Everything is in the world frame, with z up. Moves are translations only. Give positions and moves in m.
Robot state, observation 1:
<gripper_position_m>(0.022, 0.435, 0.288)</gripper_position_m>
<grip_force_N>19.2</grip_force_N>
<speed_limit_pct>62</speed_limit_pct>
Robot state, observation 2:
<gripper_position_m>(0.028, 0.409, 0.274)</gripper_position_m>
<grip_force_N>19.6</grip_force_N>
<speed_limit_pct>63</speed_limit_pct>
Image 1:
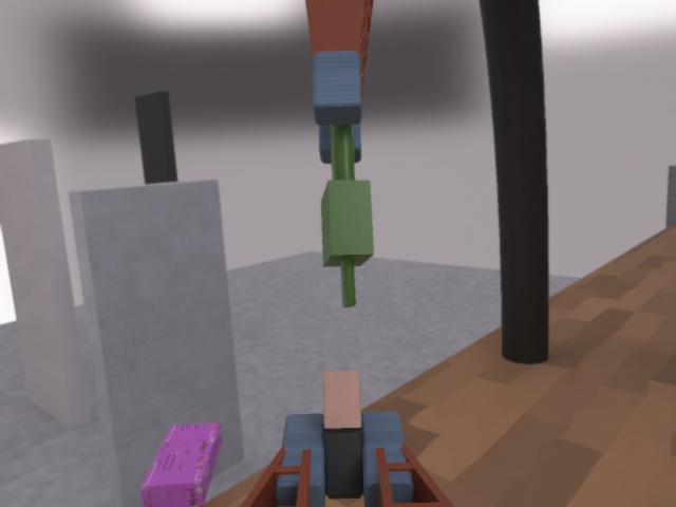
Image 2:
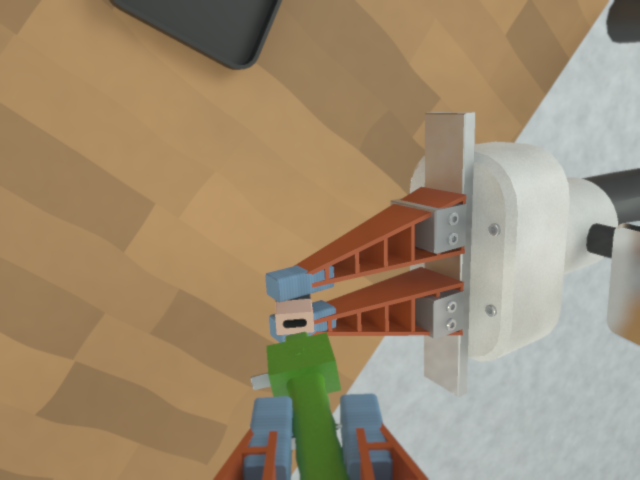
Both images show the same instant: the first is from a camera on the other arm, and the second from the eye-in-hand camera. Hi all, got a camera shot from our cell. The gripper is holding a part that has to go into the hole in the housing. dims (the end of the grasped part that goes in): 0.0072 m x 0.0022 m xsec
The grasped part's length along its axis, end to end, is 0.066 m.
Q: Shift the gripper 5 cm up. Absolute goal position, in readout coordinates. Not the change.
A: (0.028, 0.409, 0.324)

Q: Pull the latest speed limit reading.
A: 63%
